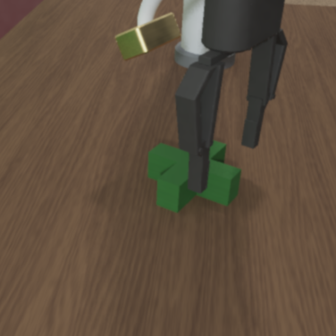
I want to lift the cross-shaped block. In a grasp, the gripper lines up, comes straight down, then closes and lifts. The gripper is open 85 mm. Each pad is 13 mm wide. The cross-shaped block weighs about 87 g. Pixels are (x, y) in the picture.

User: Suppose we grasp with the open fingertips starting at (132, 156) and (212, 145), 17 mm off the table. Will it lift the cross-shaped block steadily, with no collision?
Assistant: No
